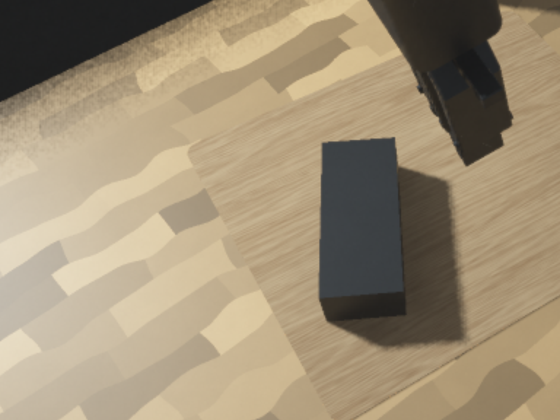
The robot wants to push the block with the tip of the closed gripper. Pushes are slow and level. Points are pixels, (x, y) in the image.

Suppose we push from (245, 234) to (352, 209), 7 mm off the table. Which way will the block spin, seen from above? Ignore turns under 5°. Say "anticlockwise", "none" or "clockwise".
clockwise
